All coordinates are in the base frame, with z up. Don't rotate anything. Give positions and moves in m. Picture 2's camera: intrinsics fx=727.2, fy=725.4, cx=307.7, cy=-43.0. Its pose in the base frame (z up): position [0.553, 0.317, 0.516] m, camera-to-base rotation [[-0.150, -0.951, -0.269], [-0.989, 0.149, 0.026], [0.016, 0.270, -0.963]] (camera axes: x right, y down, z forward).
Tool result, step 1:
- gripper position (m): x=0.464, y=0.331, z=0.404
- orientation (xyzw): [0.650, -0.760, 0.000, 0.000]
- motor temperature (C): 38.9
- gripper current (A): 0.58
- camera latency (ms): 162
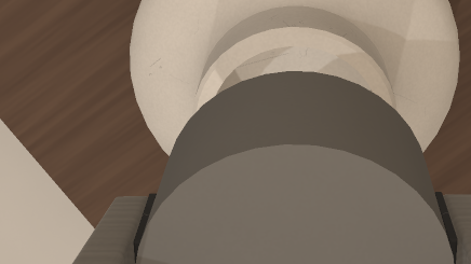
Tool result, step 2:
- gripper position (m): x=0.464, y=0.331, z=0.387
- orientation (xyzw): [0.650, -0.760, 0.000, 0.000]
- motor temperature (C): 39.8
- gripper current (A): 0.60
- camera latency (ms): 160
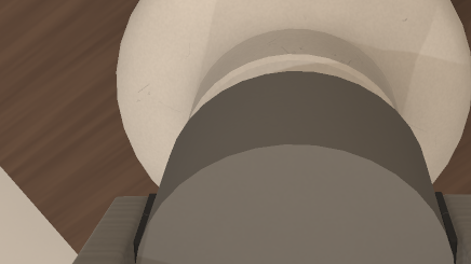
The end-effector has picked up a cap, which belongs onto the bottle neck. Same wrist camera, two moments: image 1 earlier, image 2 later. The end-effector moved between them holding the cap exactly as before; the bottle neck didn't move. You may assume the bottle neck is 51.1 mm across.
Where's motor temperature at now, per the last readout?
39.8 C

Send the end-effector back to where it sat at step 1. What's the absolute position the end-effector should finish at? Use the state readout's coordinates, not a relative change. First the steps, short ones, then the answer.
Now at x=0.464, y=0.331, z=0.387
Move by x=0.000, y=0.000, z=0.017
x: 0.464 + 0.000 = 0.464
y: 0.331 + 0.000 = 0.331
z: 0.387 + 0.017 = 0.404
So: x=0.464, y=0.331, z=0.404

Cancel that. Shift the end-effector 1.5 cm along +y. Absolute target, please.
x=0.464, y=0.346, z=0.387
